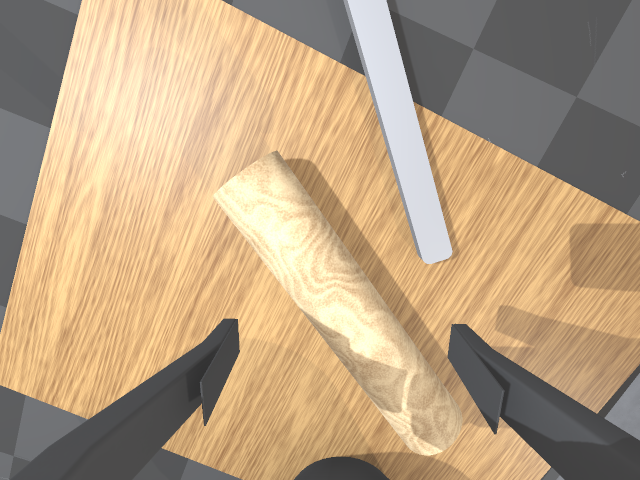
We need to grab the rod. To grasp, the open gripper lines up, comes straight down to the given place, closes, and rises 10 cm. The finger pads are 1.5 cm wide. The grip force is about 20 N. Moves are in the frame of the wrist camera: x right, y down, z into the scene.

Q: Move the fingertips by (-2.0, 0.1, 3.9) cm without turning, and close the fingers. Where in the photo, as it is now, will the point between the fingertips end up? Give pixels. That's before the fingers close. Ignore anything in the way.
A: (299, 316)

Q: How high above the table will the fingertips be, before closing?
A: 2.3 cm

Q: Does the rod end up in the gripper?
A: No

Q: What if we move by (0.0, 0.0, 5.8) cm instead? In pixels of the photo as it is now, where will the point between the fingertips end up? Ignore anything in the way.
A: (335, 306)

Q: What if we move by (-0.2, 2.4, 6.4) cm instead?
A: (331, 344)
